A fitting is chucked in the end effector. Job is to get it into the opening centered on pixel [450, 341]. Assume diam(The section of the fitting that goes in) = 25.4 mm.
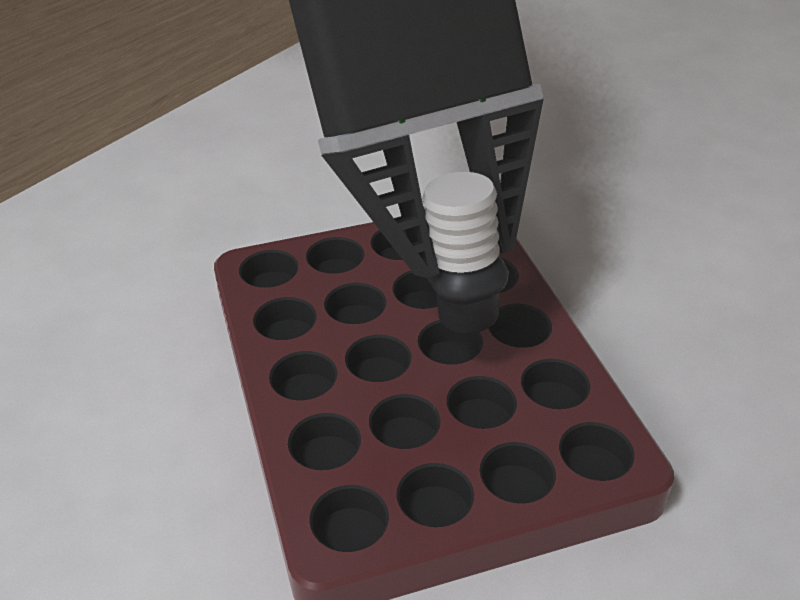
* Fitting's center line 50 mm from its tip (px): (460,212)
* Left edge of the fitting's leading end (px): (440,316)
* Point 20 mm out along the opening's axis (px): (451,308)
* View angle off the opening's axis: 46°
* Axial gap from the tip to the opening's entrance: 28 mm
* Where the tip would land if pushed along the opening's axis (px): (466,361)
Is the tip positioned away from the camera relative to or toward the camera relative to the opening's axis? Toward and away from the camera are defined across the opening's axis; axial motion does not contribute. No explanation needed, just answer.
Toward
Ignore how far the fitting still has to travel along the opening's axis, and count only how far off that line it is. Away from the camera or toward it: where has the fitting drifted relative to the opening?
Toward it
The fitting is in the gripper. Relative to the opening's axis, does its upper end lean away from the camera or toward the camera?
Away
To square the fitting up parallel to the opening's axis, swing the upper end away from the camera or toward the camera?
Toward
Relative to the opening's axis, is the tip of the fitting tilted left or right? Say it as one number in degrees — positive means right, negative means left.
6
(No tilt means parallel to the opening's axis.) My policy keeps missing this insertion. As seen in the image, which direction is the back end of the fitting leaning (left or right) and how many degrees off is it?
Left, 6 degrees
